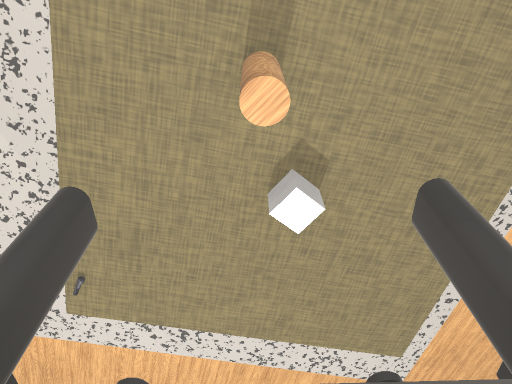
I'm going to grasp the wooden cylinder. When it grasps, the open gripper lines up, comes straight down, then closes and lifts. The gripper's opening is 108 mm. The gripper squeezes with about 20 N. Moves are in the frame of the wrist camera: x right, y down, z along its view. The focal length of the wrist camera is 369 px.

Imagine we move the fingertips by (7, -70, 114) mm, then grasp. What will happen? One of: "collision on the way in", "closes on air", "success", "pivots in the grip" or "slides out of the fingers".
success
